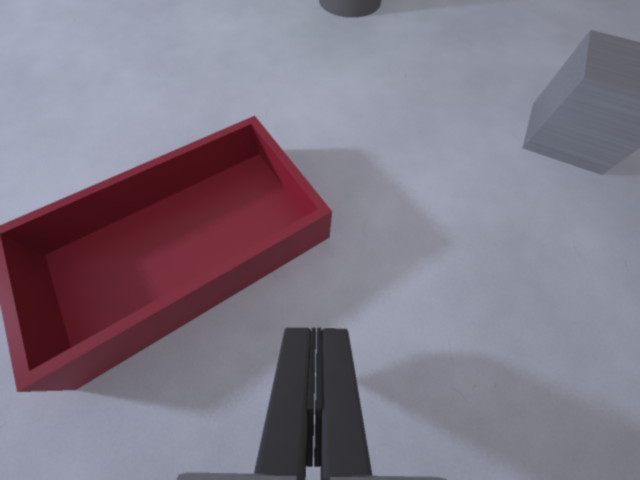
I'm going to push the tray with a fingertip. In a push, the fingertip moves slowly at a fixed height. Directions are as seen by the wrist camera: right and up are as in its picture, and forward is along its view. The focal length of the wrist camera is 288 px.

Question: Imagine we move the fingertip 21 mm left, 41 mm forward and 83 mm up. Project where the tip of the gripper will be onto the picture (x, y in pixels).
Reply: [273, 145]

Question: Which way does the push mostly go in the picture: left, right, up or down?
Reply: up

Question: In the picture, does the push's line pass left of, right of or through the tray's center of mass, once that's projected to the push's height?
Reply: Right of it

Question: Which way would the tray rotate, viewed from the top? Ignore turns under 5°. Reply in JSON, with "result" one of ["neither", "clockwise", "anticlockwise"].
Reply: {"result": "anticlockwise"}
